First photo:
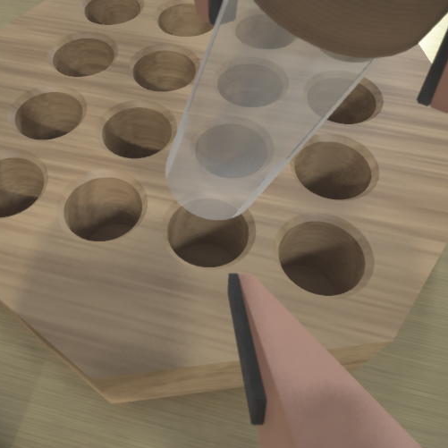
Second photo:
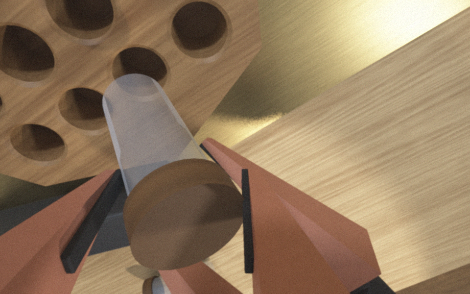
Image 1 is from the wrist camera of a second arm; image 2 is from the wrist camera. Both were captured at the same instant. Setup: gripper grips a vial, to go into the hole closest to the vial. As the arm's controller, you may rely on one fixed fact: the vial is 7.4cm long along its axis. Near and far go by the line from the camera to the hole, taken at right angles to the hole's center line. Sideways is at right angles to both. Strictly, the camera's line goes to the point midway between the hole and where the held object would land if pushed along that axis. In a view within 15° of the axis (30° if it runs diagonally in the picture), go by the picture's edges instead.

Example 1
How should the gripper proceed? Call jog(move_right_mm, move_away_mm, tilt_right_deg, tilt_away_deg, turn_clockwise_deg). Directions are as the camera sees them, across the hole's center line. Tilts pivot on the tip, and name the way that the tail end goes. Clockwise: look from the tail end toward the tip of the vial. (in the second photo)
jog(0.0, 0.0, -16, 7, 0)
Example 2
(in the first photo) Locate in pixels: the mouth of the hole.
(208, 228)
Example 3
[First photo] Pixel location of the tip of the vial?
(211, 177)
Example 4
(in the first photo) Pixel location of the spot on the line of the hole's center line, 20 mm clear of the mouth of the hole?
(210, 189)
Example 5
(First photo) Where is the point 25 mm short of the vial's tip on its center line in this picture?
(242, 124)
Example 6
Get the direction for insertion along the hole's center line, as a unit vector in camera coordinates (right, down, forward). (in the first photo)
[0.02, 0.51, 0.86]
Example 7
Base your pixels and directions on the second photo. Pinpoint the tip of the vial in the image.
(134, 101)
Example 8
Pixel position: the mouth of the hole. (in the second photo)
(139, 74)
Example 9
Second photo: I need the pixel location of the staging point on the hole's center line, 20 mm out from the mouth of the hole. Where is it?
(136, 94)
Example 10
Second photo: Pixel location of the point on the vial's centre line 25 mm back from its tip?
(148, 131)
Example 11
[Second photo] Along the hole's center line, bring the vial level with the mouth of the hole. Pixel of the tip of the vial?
(139, 74)
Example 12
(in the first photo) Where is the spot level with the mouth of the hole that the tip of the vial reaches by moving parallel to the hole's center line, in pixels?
(208, 227)
